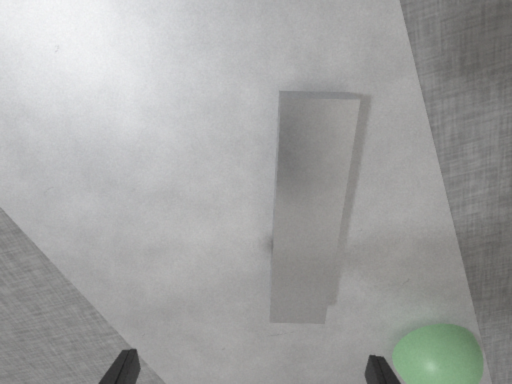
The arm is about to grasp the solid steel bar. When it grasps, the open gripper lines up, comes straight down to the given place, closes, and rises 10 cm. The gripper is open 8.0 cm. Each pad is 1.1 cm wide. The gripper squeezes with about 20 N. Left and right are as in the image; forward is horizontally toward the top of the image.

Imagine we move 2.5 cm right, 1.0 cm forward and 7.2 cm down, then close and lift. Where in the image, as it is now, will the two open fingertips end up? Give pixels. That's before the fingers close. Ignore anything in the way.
(228, 224) and (378, 227)

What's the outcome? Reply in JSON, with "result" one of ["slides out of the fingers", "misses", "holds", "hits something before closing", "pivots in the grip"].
{"result": "holds"}

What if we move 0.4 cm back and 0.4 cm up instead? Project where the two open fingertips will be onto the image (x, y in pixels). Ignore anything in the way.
(136, 375) and (366, 381)

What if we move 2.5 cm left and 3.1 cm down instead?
(105, 292) and (288, 297)

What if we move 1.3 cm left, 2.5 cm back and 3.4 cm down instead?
(144, 328) and (311, 332)

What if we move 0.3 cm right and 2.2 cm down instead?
(163, 310) and (357, 315)
